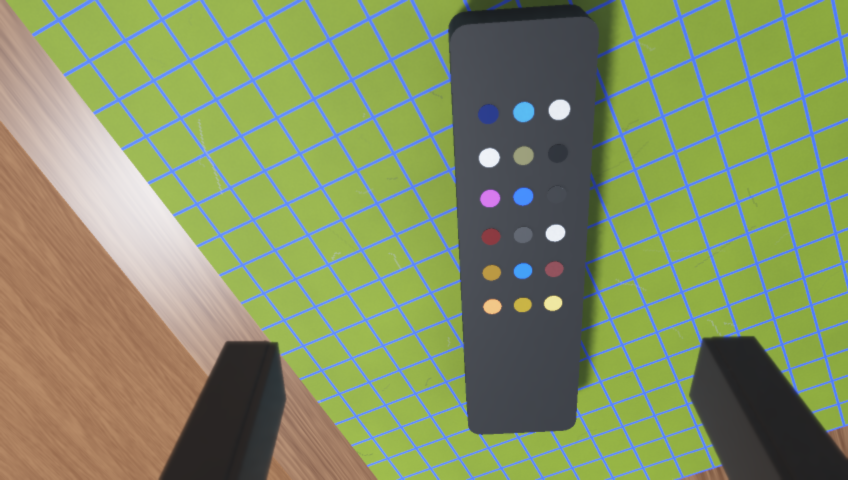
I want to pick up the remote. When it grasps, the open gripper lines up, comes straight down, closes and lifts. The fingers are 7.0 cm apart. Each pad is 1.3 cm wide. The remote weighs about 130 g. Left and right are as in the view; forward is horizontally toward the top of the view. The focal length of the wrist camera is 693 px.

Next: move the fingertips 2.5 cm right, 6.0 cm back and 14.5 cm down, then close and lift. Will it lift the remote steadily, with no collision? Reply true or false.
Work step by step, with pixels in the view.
Open fingertips: (427, 244) and (604, 242)
Their height above the table: 0.8 cm
Way in: clear.
The fingers overlap it by 1.1 cm from their tips.
Width at the pads: 4.7 cm
Once gripped, the pads press on it head-on.
Weight: about 130 g
Center of mass: (519, 249), 0.1 cm horizontally from the middle of where it's gripped
The pads can hold that.
Answer: true

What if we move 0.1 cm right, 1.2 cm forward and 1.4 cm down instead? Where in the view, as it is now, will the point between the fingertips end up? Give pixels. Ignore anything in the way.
(490, 265)

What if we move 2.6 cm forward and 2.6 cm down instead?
(483, 163)

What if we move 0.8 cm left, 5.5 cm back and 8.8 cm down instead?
(432, 319)

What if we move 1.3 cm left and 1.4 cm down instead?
(412, 319)

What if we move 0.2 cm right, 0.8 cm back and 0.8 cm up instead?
(500, 437)

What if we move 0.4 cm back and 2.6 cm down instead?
(477, 301)
